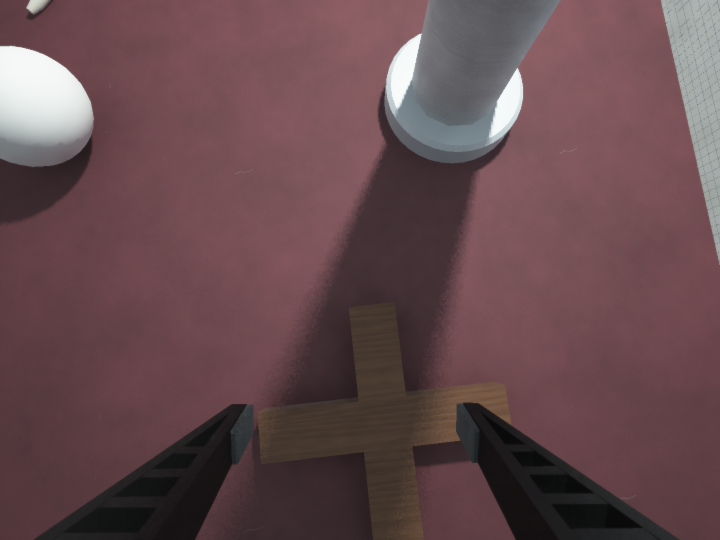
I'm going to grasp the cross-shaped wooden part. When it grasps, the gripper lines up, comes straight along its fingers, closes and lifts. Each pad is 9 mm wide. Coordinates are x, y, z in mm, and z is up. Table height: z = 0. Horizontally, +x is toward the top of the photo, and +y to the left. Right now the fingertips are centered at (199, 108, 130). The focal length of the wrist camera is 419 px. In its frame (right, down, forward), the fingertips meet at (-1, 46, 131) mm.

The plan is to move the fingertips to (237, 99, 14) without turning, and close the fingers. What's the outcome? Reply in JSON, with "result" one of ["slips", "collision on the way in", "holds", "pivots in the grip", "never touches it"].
{"result": "holds"}

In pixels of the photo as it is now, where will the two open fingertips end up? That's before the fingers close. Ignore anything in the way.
(318, 317) and (423, 317)

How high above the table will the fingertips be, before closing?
14 mm
